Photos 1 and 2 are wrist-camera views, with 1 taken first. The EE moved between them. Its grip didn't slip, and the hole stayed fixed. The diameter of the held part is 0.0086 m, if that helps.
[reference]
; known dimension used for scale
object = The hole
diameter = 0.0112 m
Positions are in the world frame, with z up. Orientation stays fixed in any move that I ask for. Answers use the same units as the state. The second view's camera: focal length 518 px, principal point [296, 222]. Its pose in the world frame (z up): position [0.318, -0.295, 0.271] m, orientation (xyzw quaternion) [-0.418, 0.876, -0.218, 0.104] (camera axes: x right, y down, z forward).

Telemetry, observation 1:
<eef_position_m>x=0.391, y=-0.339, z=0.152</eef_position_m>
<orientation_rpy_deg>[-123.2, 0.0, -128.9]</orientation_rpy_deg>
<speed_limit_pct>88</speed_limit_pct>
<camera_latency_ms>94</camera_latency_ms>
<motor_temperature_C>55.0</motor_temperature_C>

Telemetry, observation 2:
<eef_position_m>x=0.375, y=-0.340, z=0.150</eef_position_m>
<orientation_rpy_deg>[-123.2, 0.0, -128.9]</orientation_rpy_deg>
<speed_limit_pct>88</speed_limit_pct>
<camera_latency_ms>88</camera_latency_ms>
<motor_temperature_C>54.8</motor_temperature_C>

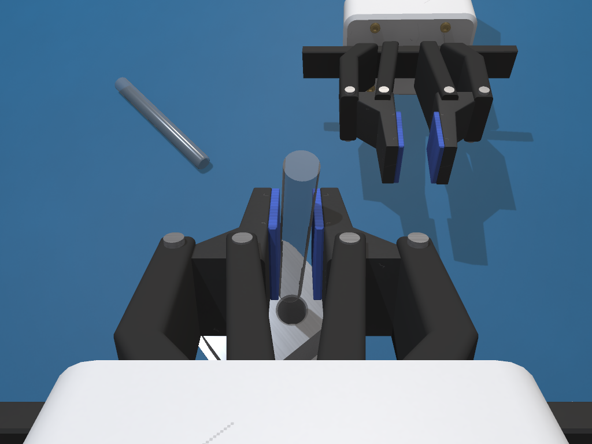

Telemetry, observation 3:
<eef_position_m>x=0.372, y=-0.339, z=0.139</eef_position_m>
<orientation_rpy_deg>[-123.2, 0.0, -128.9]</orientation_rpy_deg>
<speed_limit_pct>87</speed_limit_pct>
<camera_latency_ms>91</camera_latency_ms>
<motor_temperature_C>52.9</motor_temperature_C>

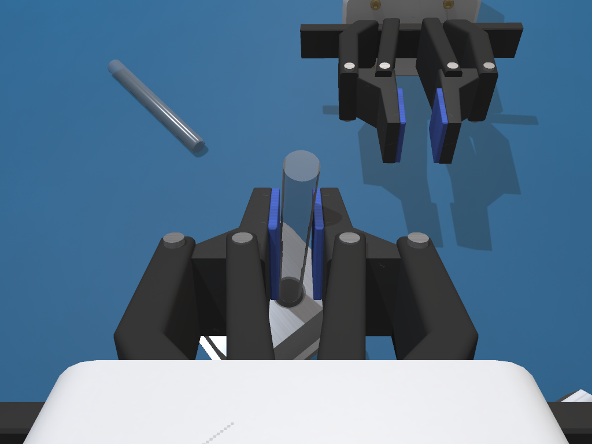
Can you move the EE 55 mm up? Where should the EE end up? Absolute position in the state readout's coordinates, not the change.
x=0.372, y=-0.339, z=0.194
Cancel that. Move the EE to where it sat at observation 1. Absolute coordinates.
x=0.391, y=-0.339, z=0.152
